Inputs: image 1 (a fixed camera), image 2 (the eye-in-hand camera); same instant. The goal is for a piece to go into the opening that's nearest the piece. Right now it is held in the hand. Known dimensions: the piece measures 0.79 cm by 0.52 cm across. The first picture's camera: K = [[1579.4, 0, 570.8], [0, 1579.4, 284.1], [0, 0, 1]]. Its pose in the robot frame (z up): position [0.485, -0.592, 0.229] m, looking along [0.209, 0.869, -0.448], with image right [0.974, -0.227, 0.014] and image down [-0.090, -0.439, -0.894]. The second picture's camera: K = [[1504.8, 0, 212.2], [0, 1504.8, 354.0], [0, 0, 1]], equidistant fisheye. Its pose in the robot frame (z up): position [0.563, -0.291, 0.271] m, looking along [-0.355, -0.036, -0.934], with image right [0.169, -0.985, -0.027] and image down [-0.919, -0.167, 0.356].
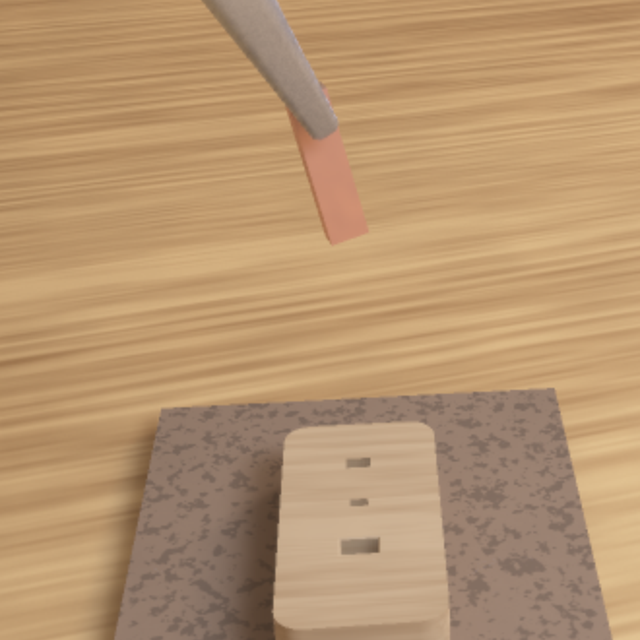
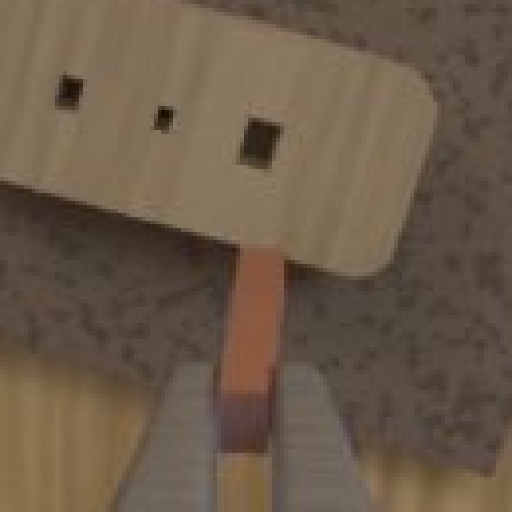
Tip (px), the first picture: [347, 234]
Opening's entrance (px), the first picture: [359, 545]
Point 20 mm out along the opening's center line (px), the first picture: [355, 469]
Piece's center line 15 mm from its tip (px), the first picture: [327, 167]
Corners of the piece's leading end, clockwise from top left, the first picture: [325, 237], [362, 224], [369, 232], [332, 245]
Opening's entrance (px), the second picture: [258, 145]
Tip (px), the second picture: [262, 275]
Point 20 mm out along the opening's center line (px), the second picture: [259, 174]
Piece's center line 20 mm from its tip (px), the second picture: [250, 364]
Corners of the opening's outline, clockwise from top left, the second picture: [249, 118], [281, 127], [268, 173], [236, 164]
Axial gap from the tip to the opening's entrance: 76 mm
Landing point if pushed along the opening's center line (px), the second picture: [260, 139]
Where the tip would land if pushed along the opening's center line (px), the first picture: [364, 544]
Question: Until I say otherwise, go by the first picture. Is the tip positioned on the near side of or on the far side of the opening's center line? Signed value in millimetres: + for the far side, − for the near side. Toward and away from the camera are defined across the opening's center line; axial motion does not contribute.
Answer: 0
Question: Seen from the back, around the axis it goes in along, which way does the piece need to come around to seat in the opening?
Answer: Clockwise
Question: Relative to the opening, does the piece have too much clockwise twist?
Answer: No.
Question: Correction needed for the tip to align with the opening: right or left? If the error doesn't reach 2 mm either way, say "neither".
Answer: neither
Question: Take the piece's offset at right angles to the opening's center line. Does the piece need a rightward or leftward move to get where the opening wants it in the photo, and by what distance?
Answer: Leftward, 1 mm
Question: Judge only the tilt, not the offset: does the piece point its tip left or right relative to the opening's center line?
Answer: Right
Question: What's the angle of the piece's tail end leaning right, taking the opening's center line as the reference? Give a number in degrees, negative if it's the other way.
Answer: -12
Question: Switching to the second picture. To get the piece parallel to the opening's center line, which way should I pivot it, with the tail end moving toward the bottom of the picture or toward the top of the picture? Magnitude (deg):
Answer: 12° up
